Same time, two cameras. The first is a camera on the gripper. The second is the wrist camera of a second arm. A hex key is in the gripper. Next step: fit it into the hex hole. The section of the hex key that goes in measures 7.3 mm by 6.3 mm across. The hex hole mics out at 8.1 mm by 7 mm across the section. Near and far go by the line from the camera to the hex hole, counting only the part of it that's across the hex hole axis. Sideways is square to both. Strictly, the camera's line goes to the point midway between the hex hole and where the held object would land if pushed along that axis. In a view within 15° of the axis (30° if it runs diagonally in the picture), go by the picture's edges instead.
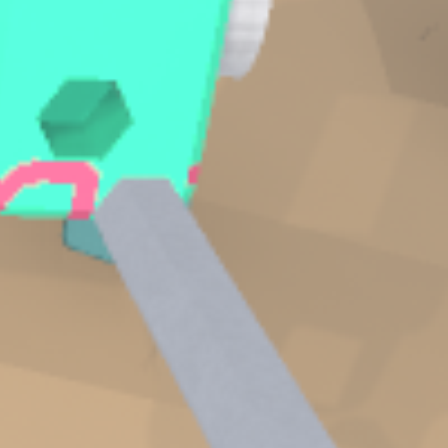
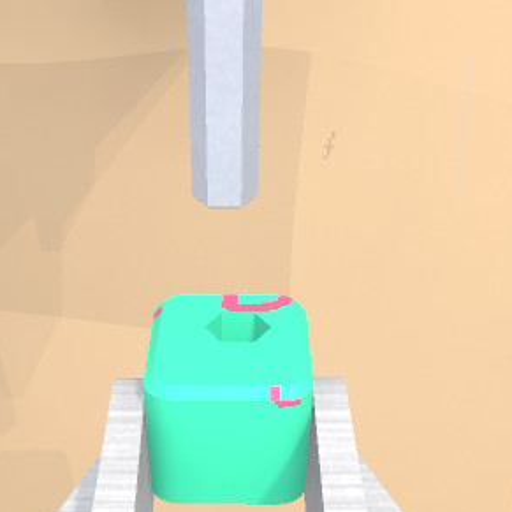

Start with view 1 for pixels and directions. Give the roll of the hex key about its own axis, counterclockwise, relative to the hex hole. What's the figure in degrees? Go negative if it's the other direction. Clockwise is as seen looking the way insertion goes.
0
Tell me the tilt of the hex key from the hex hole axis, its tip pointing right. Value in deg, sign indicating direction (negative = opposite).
0
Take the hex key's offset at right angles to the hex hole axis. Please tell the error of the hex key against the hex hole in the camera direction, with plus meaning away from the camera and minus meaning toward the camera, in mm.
+2.7 mm
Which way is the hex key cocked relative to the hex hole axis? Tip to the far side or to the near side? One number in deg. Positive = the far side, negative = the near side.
0
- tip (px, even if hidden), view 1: x=137, y=212
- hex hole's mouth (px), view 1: x=84, y=119
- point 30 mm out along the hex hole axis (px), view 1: x=167, y=265
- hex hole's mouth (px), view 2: x=237, y=326
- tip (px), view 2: x=225, y=198
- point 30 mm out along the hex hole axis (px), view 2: x=240, y=49
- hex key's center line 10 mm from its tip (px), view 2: x=224, y=102
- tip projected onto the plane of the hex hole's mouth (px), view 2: x=225, y=317
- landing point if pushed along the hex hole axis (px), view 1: x=99, y=145
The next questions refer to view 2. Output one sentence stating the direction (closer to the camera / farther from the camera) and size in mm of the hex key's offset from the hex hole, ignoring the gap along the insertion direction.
The hex key is 2.3 mm farther from the camera.
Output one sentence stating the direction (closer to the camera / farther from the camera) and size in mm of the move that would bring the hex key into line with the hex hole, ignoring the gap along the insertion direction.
Move it 2.3 mm closer to the camera.
